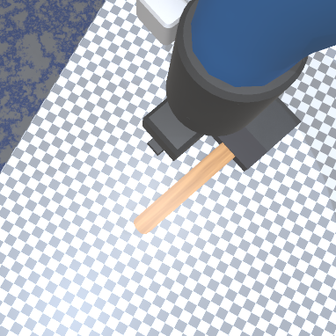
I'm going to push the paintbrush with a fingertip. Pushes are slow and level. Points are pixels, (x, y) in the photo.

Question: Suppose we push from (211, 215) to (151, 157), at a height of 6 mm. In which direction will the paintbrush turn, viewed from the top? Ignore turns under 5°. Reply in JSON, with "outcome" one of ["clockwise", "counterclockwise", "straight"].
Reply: {"outcome": "clockwise"}
